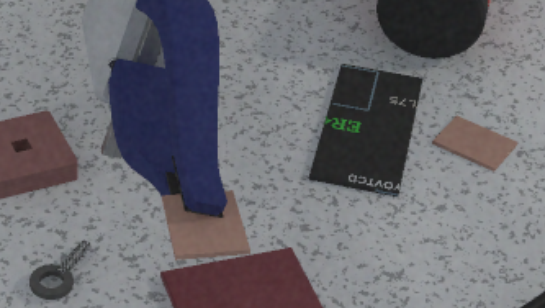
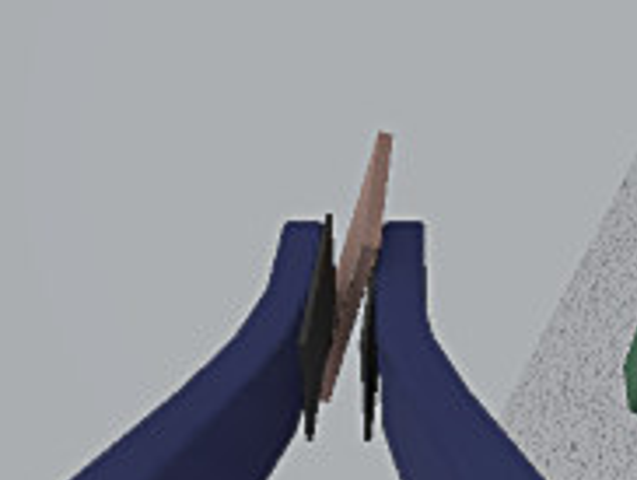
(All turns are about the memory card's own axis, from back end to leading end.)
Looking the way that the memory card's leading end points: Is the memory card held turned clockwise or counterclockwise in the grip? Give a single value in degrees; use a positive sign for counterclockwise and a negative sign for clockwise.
-18
